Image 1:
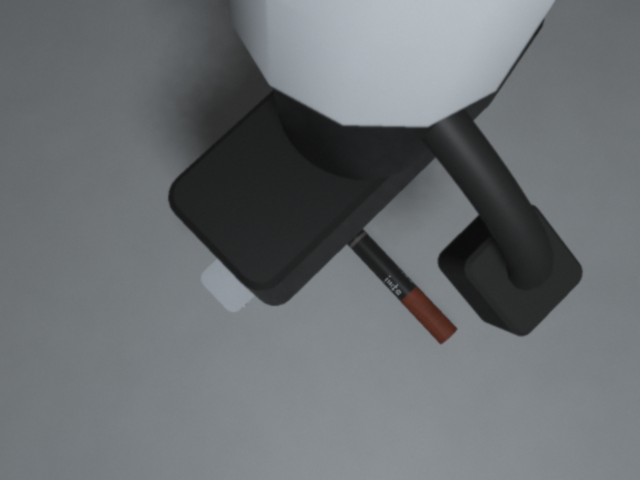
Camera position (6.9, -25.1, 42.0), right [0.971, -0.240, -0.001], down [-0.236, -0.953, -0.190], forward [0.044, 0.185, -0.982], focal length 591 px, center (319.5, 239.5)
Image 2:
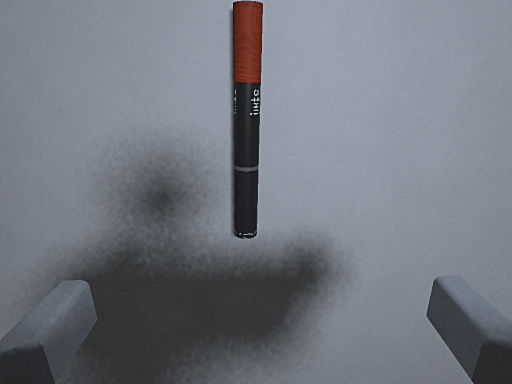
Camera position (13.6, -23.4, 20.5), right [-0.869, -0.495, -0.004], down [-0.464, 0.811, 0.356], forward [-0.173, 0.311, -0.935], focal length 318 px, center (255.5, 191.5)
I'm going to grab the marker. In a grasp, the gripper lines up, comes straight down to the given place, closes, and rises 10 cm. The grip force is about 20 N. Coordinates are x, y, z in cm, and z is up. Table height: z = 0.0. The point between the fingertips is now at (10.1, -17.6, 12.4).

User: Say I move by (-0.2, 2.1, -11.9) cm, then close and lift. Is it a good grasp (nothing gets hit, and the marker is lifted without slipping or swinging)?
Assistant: Yes
